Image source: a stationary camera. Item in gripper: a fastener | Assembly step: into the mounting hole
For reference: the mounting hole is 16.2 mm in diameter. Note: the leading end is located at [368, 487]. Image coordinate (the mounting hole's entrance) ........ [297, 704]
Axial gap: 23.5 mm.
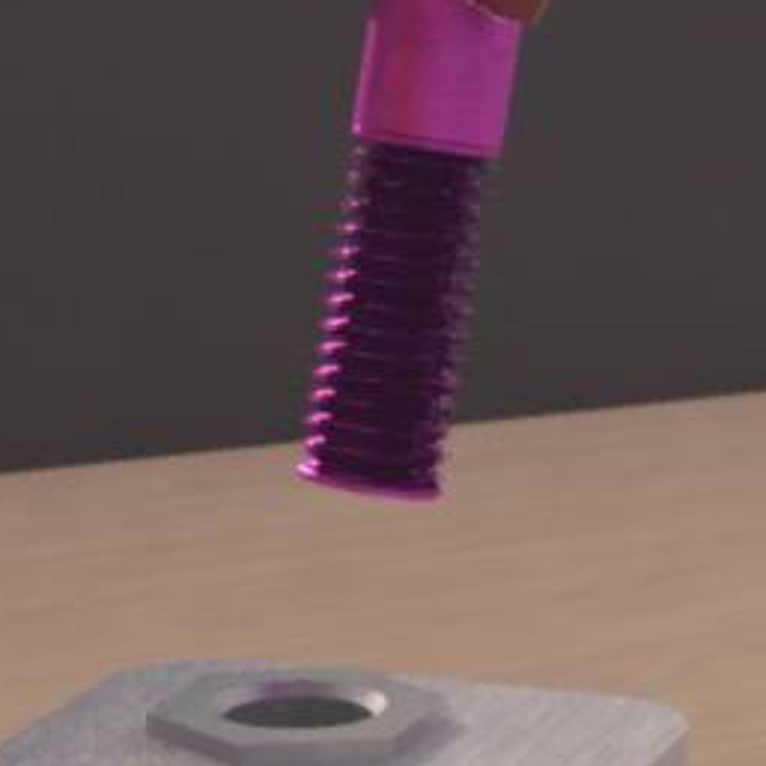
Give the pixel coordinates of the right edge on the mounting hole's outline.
[373, 703]

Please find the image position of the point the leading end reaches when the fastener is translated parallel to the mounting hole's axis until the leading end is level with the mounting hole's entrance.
[372, 702]

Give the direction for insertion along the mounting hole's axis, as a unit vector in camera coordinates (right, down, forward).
[0.03, 0.98, 0.21]

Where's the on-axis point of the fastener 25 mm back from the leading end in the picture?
[407, 253]

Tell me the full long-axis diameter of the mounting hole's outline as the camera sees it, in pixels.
152

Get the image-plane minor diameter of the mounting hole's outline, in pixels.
42

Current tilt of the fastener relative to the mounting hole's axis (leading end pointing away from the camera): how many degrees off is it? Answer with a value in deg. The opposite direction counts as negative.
-7

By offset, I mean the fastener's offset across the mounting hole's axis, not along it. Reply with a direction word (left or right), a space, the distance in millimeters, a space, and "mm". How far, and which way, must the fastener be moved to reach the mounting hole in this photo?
left 8 mm

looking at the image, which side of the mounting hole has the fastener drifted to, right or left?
right

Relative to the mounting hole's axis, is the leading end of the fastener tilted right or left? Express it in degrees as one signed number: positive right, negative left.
-10

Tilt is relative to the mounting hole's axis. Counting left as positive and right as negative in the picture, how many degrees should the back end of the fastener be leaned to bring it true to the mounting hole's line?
10°
